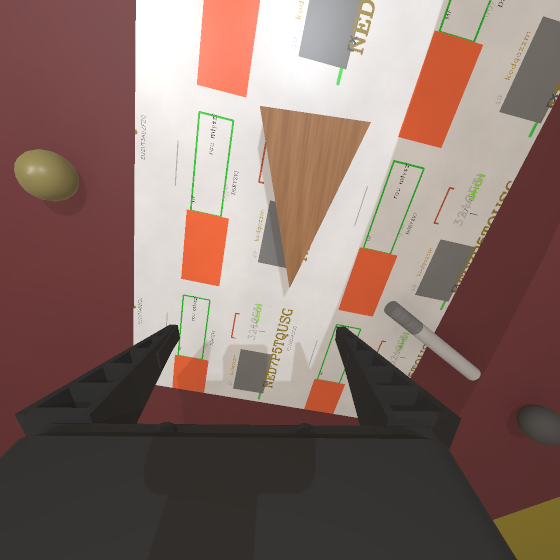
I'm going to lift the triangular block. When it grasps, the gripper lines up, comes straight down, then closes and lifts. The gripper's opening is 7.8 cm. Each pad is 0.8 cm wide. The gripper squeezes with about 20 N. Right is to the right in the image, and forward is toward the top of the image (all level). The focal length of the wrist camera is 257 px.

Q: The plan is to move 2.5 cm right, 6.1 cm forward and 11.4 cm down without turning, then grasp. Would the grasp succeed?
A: Yes.

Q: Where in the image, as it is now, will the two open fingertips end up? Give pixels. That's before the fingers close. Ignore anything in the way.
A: [249, 190] and [344, 191]

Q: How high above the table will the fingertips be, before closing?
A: 2.0 cm
